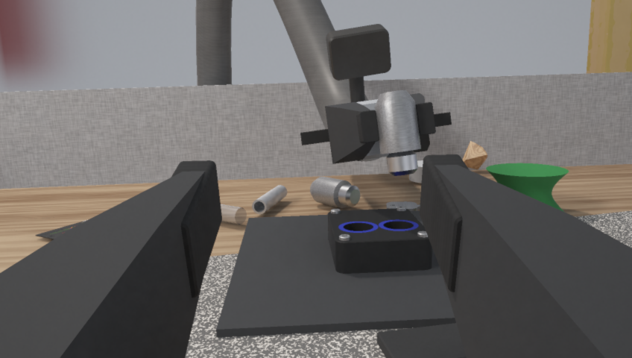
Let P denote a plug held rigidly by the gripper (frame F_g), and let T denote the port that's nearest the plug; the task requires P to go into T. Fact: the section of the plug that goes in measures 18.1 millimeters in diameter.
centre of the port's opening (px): x=398, y=225
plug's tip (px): x=403, y=174
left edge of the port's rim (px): x=383, y=224
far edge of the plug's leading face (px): x=403, y=173
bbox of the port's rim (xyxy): [383, 221, 413, 229]
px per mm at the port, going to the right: 1.7
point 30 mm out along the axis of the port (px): x=398, y=176
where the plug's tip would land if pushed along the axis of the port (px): x=403, y=224
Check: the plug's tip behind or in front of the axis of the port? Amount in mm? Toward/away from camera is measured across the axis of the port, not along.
2.7 mm behind
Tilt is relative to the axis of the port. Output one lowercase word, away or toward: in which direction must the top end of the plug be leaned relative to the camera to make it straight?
toward
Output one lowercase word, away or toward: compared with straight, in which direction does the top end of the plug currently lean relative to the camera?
away
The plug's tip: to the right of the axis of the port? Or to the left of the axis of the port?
right
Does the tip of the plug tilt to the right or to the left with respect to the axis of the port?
right
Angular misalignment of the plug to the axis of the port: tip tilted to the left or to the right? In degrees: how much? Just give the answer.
7 degrees right
